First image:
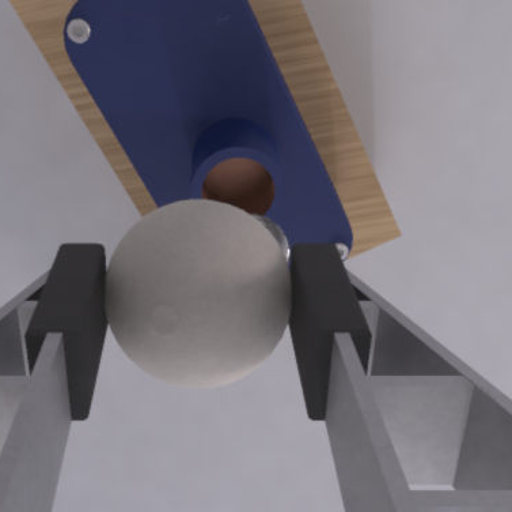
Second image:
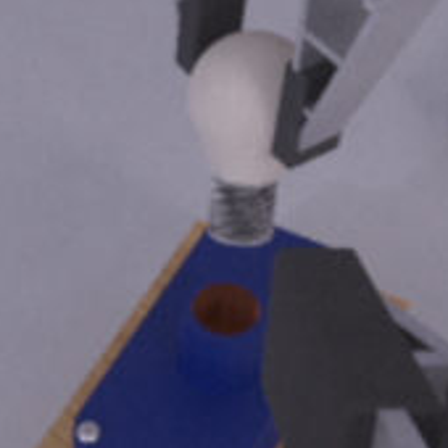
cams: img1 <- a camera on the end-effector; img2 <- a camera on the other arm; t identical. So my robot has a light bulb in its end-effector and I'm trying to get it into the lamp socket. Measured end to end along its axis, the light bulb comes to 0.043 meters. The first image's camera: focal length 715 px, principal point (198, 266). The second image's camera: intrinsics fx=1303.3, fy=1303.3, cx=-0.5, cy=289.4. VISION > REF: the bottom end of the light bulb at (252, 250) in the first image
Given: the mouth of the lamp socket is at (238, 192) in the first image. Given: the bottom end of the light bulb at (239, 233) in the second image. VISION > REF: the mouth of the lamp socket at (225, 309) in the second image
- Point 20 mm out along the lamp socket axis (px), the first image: (242, 234)
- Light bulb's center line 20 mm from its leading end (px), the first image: (219, 276)
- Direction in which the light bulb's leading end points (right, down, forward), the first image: [0.32, -0.22, 0.92]
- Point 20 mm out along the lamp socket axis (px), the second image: (232, 250)
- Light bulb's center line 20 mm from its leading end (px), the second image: (248, 144)
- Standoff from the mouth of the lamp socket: 27 mm
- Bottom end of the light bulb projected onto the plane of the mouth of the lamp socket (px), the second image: (229, 312)
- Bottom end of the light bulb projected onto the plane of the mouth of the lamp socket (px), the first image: (244, 192)

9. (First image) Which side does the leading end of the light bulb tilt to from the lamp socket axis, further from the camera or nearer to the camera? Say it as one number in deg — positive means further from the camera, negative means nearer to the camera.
18

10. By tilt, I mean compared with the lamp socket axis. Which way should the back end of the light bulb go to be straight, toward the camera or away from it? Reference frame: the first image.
Away from the camera, by 18°.

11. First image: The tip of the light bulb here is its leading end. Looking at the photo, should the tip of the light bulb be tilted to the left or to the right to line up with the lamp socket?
To the left.

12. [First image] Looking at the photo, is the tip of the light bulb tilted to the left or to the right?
To the right.

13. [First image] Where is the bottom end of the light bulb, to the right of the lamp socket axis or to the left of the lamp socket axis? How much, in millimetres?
Right, 1 mm

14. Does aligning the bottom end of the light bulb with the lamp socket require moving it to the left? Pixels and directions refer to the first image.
Yes
